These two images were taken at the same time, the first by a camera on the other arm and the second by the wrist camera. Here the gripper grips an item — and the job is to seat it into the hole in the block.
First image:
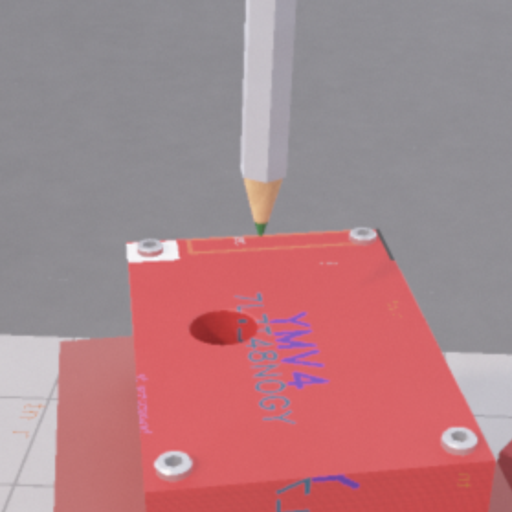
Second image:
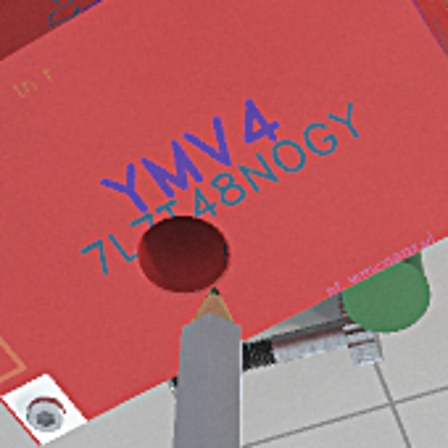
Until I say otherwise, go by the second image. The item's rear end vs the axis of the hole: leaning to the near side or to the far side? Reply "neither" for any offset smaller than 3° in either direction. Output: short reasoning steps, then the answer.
If it were straight, the item would be seen about 34° from end-on
It's seen about 32° from end-on
Its rear end leans 34 - 32 = 2° to the near side, so its leading end points to the far side
Answer: neither
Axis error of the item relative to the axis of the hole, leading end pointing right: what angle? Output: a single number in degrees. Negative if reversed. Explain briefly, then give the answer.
Leading end at (214, 290)
30 mm back along its center line: (208, 413)
If it were straight, that would be at (212, 420)
The difference has a component of 3.4 px left
At about 7.8 px/mm, that's 3.4 / 7.8 = 0.4 mm
Its rear end leans asin(0.4 / 30) = 1° that way, so its leading end points right
Answer: 1
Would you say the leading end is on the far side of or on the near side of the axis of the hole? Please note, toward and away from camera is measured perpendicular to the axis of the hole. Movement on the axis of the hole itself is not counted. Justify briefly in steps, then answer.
The second image: leading end at (214, 290), hole at (183, 256)
The first image: leading end at (260, 235), hole at (223, 326)
Let g be the gap along the axis, d the offset away from the second image's camera, and s the offset to the right in the second image
s ≈ 5.0 mm
In the second image it looks 4.7 mm out along the axis: 0.54 g + 0.84 d - 0.02 s = 4.7
In the first image it looks 17.8 mm out along the axis: 0.85 g + 0.25 d - 0.45 s = 17.8
Solving: g = 27.0 mm, d = -11.7 mm
Answer: near side
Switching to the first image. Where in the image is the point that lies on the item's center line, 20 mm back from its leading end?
(264, 139)
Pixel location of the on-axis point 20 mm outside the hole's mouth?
(222, 244)
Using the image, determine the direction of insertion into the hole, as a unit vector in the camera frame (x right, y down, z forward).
[-0.02, 0.84, 0.54]
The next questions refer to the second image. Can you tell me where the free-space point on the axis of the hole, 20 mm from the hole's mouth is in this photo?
(179, 327)
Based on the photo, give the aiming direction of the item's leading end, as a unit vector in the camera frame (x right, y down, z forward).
[0.03, -0.42, 0.91]
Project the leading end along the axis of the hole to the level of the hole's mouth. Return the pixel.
(216, 196)
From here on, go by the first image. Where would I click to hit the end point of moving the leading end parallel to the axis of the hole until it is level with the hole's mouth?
(260, 350)
